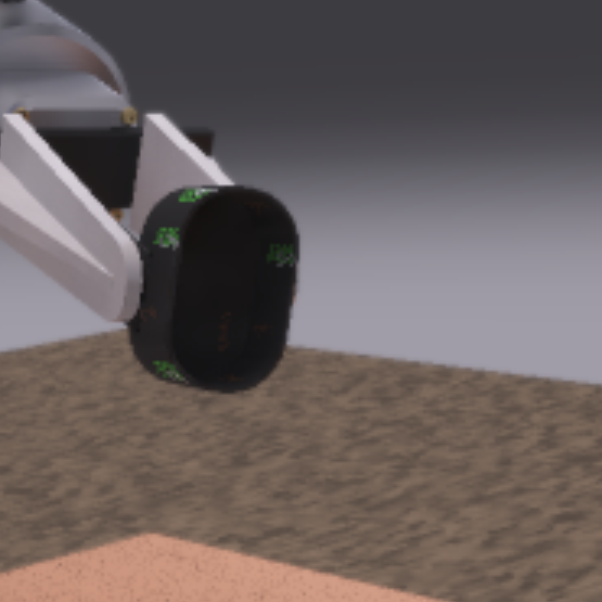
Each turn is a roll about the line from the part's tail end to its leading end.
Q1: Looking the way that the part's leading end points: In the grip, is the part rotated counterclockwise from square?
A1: yes
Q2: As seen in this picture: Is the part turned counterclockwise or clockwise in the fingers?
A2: clockwise
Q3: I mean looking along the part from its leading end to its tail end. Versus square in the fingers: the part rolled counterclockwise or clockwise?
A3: clockwise
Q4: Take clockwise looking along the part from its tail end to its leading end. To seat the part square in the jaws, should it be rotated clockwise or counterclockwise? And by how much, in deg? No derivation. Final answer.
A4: 9° clockwise
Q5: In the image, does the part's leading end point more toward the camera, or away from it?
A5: toward
